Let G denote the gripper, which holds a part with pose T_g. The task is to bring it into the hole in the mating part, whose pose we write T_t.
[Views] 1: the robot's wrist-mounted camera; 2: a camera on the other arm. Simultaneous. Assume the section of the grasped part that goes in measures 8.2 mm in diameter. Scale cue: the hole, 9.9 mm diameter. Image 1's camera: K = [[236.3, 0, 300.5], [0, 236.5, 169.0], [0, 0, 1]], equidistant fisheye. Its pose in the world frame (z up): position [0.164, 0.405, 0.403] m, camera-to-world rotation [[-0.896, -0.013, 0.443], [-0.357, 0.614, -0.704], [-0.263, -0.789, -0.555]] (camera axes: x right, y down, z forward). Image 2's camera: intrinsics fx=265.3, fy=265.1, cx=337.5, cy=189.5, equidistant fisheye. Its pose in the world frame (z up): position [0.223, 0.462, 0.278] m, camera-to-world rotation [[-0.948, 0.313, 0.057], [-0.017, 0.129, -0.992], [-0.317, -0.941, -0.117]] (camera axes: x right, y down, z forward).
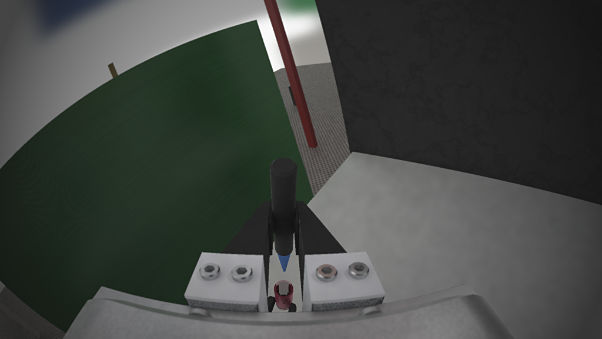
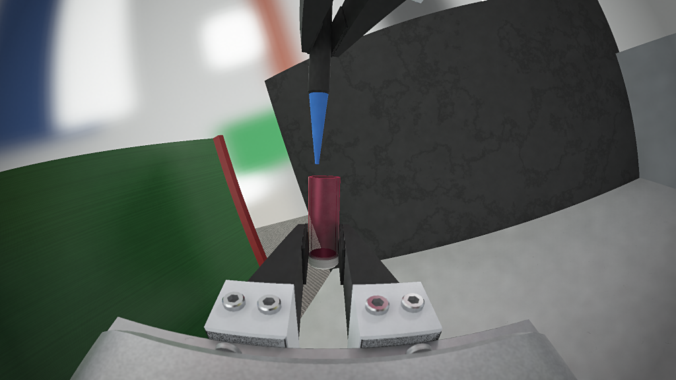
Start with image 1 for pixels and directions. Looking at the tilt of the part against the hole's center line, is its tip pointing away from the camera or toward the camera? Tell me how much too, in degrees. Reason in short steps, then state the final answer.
If it were straight, the part would be seen about 23° from end-on
It's seen about 23° from end-on
Its rear end leans 23 - 23 = 0°
So: 0 degrees

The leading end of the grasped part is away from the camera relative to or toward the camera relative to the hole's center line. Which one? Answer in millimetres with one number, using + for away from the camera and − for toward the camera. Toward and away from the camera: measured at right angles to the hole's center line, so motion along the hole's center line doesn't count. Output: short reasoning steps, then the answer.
Image 1: tip at (284, 270), hole at (283, 289)
Image 2: tip at (317, 164), hole at (324, 176)
Let g be the gap along the axis, d the offset away from image 1's camera, and s the offset to the right in image 1
s ≈ 0.7 mm
In image 1 it looks 11.9 mm out along the axis: 0.31 g + 0.95 d - 0.01 s = 11.9
In image 2 it looks 5.4 mm out along the axis: 1.0 g + 0.08 d + 0.03 s = 5.4
Solving: g = 4.5 mm, d = 11.1 mm
So: 11.1

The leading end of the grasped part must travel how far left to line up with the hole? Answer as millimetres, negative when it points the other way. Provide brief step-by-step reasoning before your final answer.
Tip at (284, 270), hole at (283, 289)
Gap along the axis ≈ 4.5 mm
Pushed straight in, it lands at (284, 273)
Its miss has a component of 1.1 px right
Scale that way ≈ 1.57 px/mm
Offset = 1.1 / 1.57 = 0.7 mm
So: 0.7
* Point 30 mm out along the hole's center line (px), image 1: (283, 271)
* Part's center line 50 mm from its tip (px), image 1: (283, 228)
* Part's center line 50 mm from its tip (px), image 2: (320, 51)
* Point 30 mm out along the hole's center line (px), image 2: (326, 99)
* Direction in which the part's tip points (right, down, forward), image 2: [-0.02, 0.99, 0.14]
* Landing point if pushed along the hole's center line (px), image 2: (316, 174)
